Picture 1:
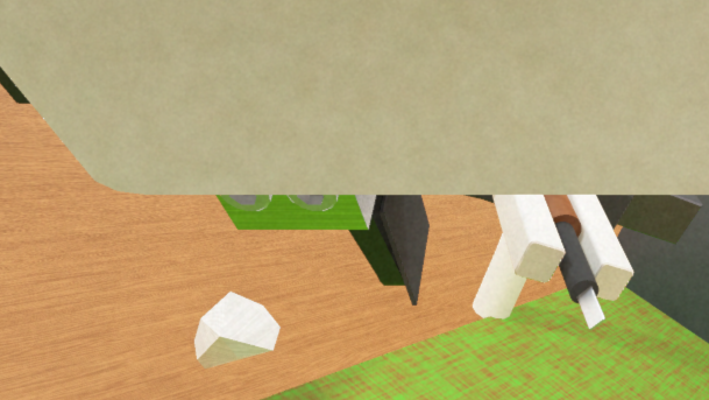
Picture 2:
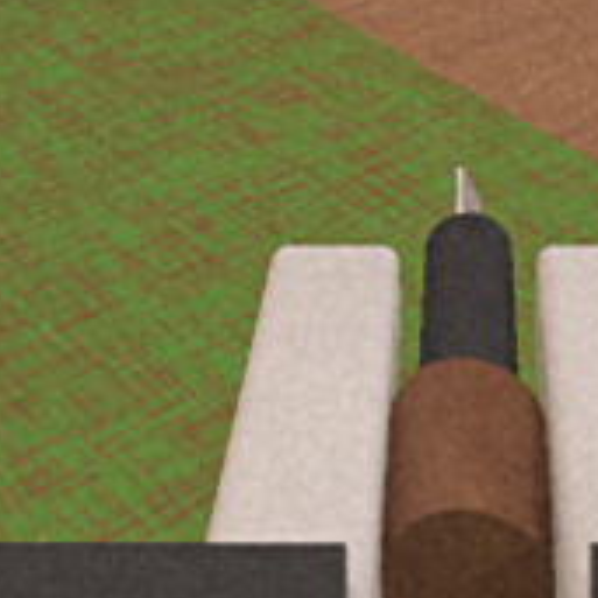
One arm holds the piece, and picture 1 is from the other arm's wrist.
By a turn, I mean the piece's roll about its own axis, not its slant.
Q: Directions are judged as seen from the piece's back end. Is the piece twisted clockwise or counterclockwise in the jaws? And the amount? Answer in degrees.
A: 24° counterclockwise
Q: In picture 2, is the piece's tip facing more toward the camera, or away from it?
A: away
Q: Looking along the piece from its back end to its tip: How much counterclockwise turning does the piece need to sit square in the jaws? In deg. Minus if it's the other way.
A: -24
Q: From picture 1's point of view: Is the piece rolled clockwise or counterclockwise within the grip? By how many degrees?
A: 24° clockwise
